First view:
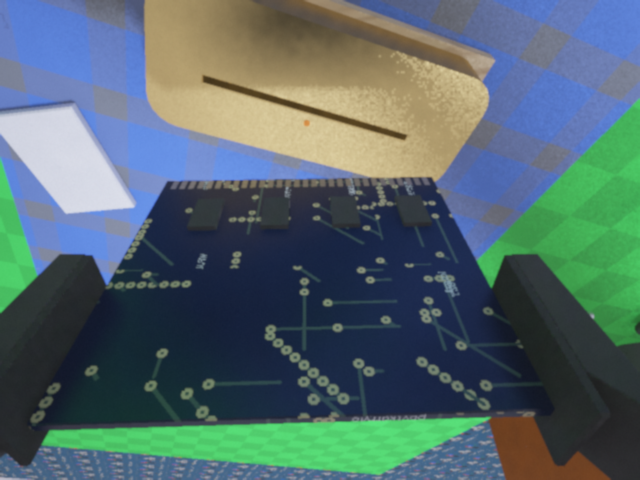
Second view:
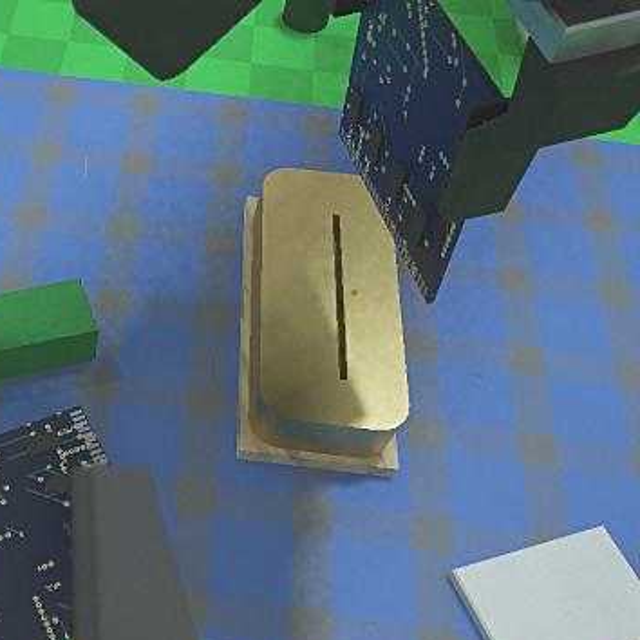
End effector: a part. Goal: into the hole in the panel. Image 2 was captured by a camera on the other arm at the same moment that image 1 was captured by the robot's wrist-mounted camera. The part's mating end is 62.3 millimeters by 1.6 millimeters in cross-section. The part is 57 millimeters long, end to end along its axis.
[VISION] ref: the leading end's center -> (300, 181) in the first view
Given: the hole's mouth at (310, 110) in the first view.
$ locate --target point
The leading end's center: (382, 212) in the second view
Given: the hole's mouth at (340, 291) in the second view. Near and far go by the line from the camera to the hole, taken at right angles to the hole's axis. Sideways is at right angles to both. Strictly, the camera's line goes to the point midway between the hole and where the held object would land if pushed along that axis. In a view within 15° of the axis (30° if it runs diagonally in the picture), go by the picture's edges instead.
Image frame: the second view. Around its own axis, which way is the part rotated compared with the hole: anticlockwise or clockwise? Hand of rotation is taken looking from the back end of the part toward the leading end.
anticlockwise

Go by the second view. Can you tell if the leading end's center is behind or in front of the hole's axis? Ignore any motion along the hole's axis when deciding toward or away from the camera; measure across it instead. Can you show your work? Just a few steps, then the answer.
The second view: leading end at (382, 212), hole at (340, 291)
The first view: leading end at (300, 181), hole at (310, 110)
Let g be the gap along the axis, d the offset away from the second view's camera, and s the offset to the right in the second view
s ≈ 1.4 mm
In the second view it looks 22.1 mm out along the axis: 0.69 g + 0.72 d = 22.1
In the first view it looks -1.8 mm across the axis (right is positive): 0.82 d - 0.57 s = -1.8
Solving: g = 33.3 mm, d = -1.2 mm
Answer: in front

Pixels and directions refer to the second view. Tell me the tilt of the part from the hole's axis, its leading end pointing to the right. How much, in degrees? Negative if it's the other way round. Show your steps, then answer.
Leading end at (382, 212)
50 mm back along its center line: (428, 38)
If it were straight, that would be at (465, 36)
The difference has a component of 33.1 px to the left
At about 4.97 px/mm, that's 33.1 / 4.97 = 6.7 mm
Its back end leans asin(6.7 / 50) = 8° that way, so its leading end points to the right
Answer: 8
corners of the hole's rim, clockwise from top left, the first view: (205, 76), (406, 135), (403, 140), (204, 83)
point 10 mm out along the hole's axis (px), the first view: (310, 128)
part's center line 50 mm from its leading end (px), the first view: (296, 366)
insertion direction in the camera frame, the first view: [0.00, -0.73, 0.69]
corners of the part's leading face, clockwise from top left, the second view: (339, 137), (345, 135), (431, 299), (425, 301)
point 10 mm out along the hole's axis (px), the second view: (350, 268)
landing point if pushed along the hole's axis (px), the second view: (343, 295)
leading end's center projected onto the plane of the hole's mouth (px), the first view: (304, 111)

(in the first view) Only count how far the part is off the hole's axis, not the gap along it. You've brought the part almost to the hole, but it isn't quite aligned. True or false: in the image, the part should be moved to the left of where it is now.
False

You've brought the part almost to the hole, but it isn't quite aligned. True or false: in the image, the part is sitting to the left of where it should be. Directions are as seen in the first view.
True
